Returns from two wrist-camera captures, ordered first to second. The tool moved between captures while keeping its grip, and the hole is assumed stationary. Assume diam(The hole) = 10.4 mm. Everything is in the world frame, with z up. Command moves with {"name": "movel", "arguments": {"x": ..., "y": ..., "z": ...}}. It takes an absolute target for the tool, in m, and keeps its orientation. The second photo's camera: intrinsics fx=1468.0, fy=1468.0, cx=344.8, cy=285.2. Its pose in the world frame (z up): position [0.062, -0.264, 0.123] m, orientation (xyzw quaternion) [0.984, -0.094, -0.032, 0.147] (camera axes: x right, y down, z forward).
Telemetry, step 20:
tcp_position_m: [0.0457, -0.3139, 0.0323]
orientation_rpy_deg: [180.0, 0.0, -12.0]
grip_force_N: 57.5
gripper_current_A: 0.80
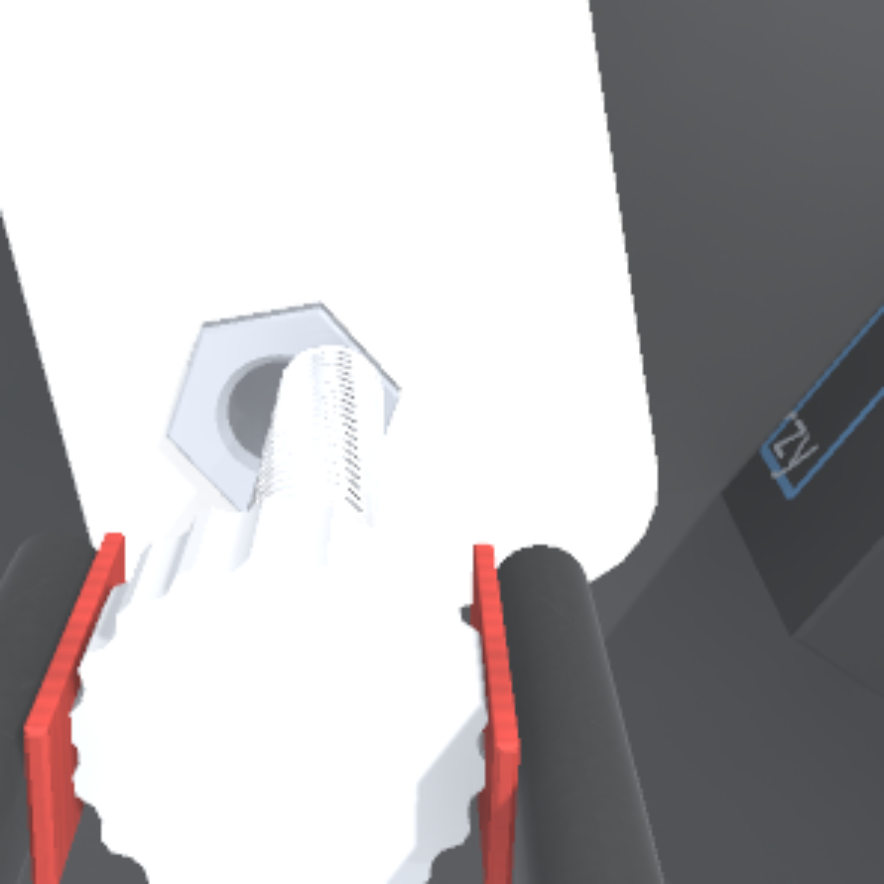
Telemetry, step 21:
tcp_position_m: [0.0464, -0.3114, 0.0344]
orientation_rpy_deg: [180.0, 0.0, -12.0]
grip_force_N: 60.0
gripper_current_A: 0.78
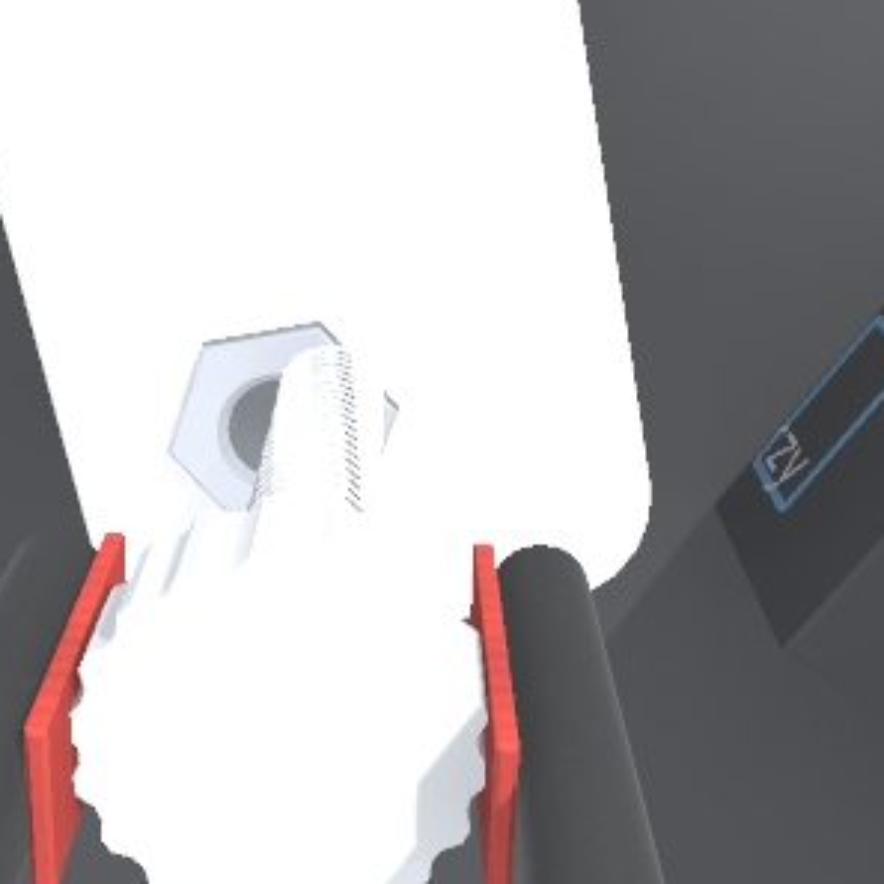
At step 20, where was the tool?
[0.0457, -0.3139, 0.0323]
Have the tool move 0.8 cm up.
{"name": "movel", "arguments": {"x": 0.0464, "y": -0.3114, "z": 0.0424}}
